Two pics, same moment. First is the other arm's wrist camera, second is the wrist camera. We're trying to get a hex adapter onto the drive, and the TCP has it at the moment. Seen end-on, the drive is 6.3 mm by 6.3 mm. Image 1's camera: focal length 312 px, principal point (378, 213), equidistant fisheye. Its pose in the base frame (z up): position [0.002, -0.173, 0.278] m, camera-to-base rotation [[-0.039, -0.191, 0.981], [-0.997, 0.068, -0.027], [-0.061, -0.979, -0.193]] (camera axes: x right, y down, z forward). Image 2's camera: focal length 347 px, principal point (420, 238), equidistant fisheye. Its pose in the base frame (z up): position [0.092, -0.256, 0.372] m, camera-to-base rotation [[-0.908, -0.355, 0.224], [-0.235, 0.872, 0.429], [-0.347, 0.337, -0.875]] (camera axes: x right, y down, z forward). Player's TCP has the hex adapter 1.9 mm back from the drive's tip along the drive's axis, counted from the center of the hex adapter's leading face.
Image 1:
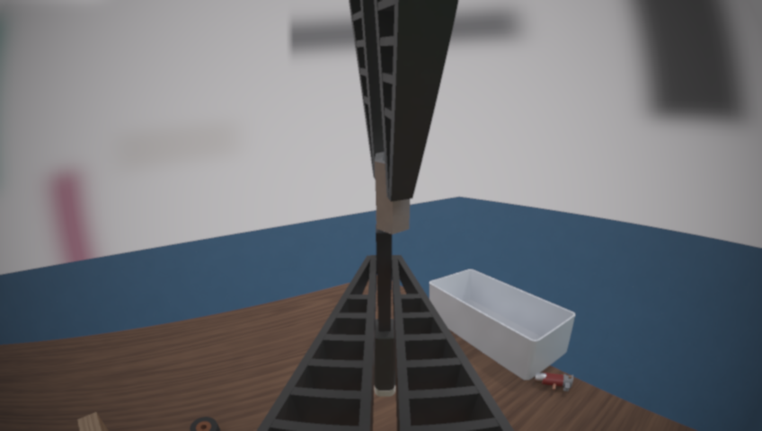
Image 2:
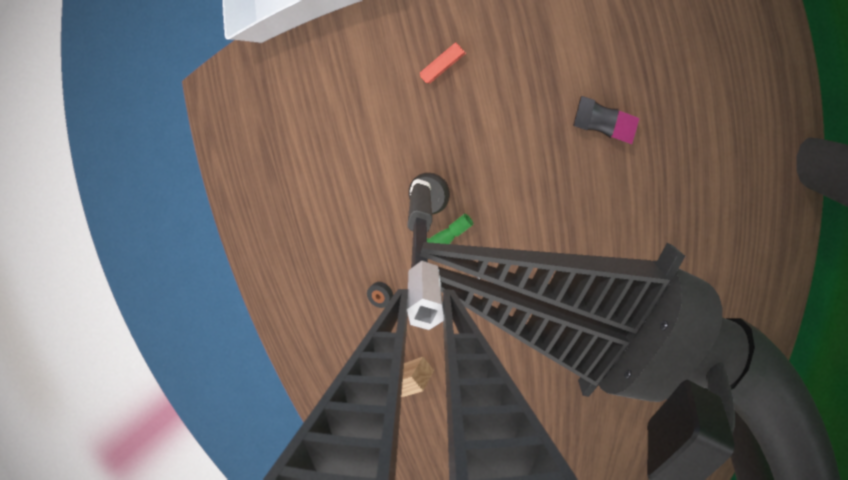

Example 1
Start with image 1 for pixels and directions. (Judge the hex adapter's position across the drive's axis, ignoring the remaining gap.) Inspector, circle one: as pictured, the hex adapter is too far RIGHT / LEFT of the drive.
Right
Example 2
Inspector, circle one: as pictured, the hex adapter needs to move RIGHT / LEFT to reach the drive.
Left
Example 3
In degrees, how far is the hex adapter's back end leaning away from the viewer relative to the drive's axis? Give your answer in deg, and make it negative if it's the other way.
-1
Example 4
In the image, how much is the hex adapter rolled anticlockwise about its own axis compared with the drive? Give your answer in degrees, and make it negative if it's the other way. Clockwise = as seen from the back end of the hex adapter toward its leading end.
-3
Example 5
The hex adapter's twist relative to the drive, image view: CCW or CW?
CW
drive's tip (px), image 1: (383, 226)
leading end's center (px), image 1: (393, 224)
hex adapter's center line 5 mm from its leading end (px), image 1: (393, 213)
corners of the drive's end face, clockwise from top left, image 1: (377, 223), (390, 222), (390, 230), (376, 230)
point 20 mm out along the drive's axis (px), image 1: (383, 179)
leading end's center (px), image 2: (424, 274)
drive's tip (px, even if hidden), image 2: (419, 278)
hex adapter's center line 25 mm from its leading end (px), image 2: (425, 311)
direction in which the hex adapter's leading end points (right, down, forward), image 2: [-0.01, -0.42, 0.91]
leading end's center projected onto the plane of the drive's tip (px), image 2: (424, 272)
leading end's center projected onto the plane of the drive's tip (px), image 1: (392, 228)
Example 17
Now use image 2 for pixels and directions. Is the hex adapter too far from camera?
No
